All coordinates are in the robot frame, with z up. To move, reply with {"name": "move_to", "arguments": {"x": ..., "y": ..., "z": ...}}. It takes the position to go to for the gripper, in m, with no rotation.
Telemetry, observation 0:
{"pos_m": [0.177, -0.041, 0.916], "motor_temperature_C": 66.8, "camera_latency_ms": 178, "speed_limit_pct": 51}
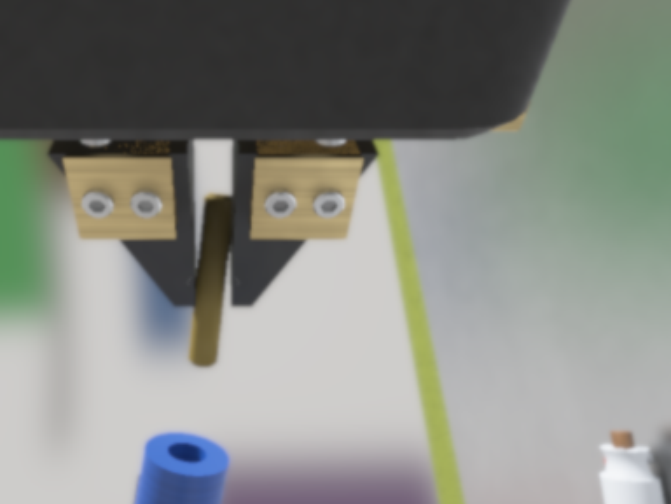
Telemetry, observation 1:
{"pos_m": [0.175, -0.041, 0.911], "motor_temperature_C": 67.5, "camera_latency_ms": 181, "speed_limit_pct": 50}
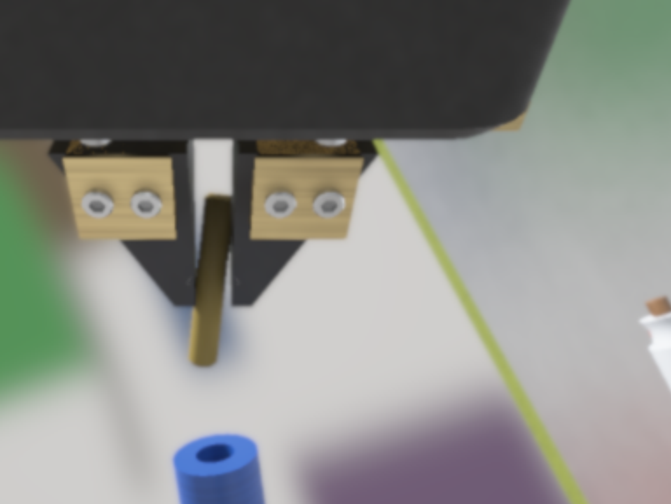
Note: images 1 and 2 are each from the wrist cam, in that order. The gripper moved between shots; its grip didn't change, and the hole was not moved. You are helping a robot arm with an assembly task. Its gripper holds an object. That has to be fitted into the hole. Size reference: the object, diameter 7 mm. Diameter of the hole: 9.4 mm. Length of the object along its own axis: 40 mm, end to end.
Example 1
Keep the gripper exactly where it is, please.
{"name": "move_to", "arguments": {"x": 0.175, "y": -0.041, "z": 0.911}}
